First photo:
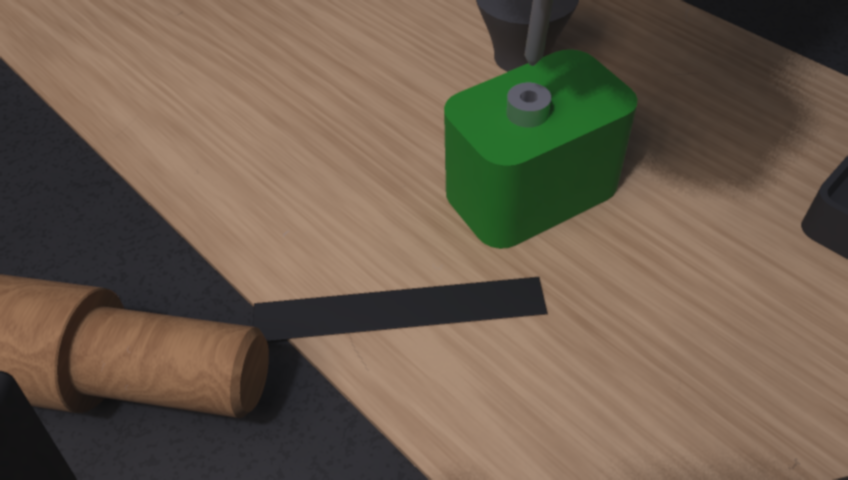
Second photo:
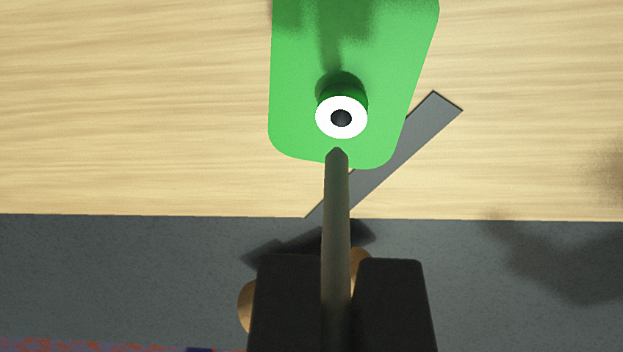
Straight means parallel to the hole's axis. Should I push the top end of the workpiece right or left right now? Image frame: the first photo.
Left
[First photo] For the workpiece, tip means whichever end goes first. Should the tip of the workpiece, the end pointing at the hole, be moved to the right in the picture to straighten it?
Yes
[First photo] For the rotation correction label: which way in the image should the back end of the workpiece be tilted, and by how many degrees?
Left, 3°
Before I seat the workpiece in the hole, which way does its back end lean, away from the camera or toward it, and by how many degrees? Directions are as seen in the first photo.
Toward the camera, by 4 degrees.
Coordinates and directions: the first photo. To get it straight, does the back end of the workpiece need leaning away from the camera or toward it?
Away from the camera
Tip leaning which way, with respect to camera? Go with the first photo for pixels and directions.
Away from the camera.
